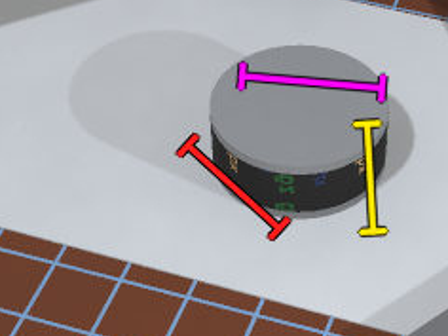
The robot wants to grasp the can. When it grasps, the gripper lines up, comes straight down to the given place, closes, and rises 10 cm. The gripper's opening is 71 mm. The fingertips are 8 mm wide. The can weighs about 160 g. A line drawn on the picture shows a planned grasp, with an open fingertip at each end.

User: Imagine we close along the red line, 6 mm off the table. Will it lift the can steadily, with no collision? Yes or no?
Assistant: No
